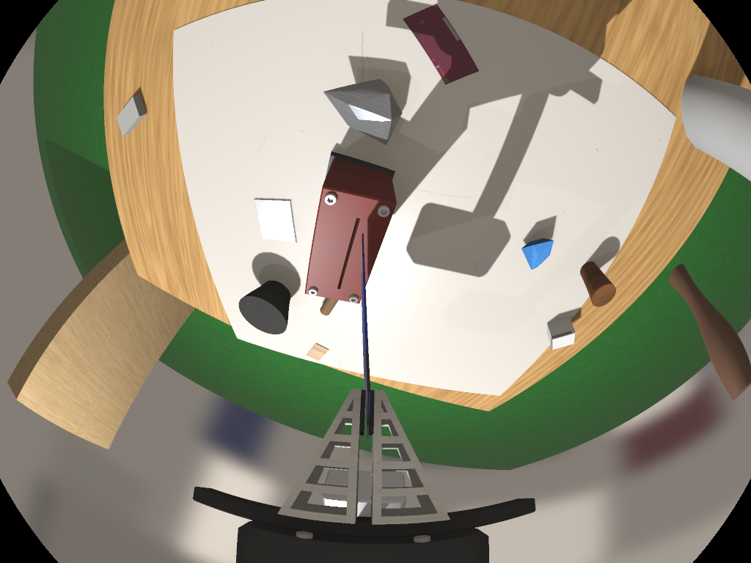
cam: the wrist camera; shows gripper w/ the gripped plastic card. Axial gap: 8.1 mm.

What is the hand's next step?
Tilt the gripped plastic card's back end 2.8° away from the viewer, pivoting on its tip. Roll it 14.0° clockwise, as seen from its back end. Move the gripped plastic card 9 mm to the left and 5 mm toward the viewer. Then guide it straight in.
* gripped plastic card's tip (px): (362, 273)
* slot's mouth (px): (347, 257)
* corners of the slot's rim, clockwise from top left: (356, 218), (360, 219), (340, 288), (337, 288)
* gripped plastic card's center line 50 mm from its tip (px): (364, 344)
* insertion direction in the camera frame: [-0.02, -0.69, 0.72]
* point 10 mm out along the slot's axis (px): (346, 268)
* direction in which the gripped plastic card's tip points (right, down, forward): [-0.06, -0.66, 0.75]
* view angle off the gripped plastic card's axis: 39.4°
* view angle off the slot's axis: 38.8°
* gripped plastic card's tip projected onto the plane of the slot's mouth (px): (362, 264)
